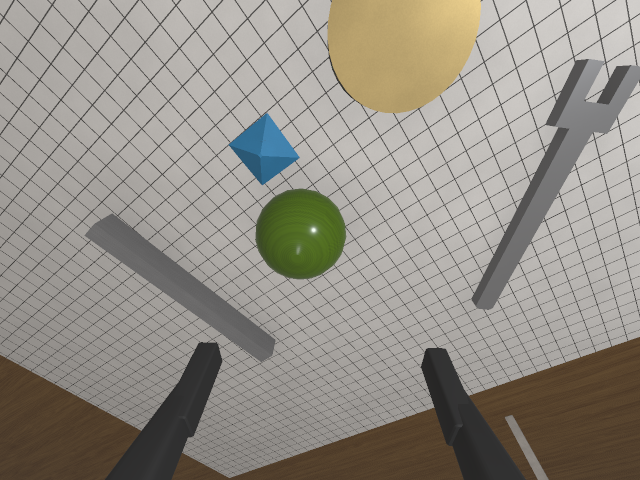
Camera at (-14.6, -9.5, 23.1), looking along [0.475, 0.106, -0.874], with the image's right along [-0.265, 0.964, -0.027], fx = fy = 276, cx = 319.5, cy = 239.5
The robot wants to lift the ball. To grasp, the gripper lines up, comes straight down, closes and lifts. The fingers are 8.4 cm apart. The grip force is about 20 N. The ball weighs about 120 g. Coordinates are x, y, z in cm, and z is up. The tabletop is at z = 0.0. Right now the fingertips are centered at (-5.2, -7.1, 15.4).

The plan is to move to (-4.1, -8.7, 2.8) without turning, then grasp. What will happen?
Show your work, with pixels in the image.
Open fingertips: (251, 228) and (353, 230)
Their height above the table: 2.8 cm
Way in: clear.
The fingers overlap it by 4.3 cm from their tips.
Width at the pads: 7.1 cm
Once gripped, the pads press on it head-on.
Weight: about 120 g
Center of mass: (301, 234), 0.3 cm horizontally from the middle of where it's gripped
The pads can hold that.
Answer: It's held firmly, and lifts cleanly.

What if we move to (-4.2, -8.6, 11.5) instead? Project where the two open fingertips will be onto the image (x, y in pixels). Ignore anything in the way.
(215, 299) and (367, 302)

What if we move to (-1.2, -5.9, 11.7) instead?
(254, 347) and (393, 351)

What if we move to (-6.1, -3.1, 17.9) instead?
(317, 422) and (571, 430)

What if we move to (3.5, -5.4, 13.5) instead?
(244, 421) and (377, 426)

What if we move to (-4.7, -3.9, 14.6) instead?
(294, 359) and (478, 363)

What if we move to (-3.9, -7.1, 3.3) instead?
(269, 238) and (371, 240)

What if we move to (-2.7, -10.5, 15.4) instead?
(140, 372) and (327, 377)

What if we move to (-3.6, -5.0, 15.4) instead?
(263, 384) and (449, 389)
